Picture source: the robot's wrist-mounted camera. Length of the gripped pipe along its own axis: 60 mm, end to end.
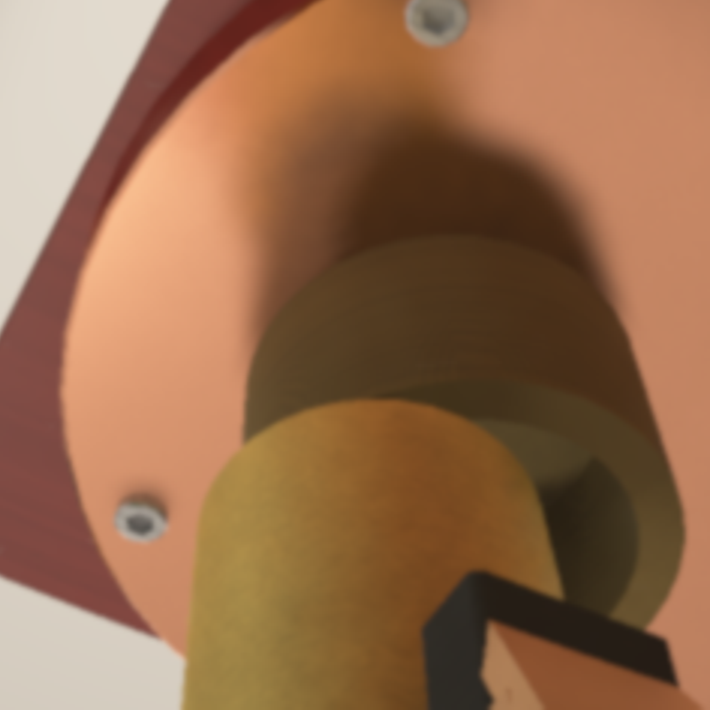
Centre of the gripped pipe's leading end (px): [370, 545]
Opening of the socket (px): [462, 561]
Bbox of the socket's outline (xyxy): [283, 420, 639, 684]
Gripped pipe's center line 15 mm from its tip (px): [377, 639]
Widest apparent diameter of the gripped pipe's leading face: 347 px
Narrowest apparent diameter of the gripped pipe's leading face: 273 px
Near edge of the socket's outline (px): [452, 421]
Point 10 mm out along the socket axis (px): [470, 624]
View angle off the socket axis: 41.2°
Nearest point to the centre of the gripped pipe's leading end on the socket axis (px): [468, 613]
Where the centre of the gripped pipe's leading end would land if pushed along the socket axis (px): [368, 494]
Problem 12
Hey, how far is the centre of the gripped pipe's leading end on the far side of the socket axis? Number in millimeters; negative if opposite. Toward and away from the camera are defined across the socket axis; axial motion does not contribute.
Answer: -10.5
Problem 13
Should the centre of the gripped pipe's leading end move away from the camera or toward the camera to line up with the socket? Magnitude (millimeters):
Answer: 10.5 mm away
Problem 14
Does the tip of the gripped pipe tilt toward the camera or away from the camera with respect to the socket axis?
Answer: Away
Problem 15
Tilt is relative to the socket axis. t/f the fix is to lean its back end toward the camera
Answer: false
